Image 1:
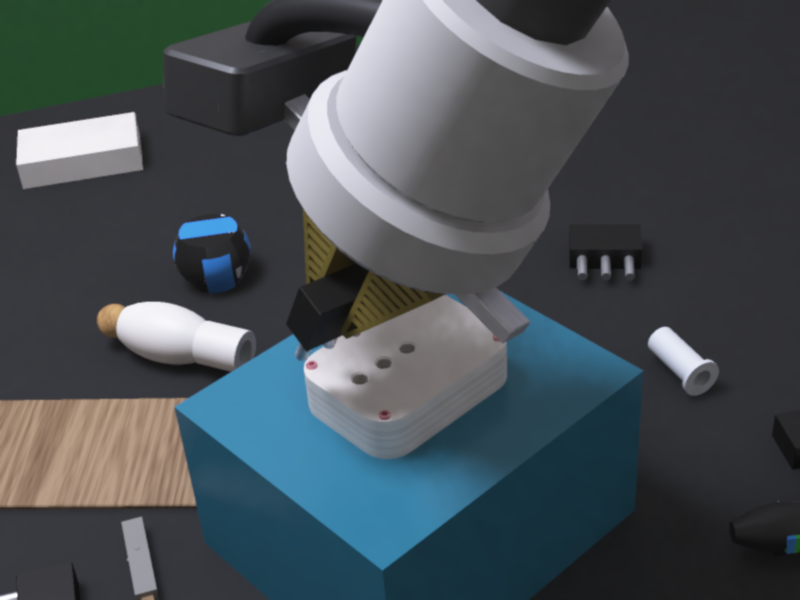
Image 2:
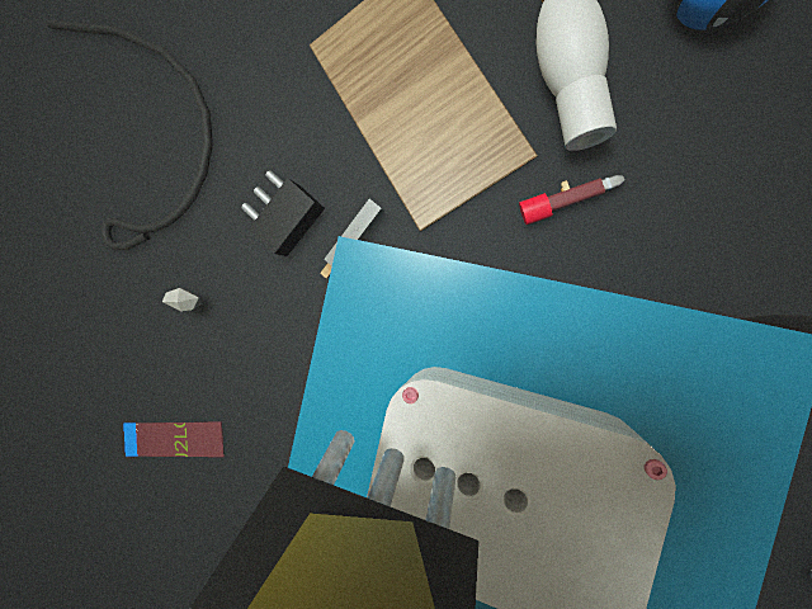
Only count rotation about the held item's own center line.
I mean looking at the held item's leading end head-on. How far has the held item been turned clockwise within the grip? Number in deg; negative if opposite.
-7
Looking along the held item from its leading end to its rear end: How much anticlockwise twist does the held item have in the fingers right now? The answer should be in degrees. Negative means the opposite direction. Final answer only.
7
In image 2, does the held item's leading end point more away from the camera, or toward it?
away
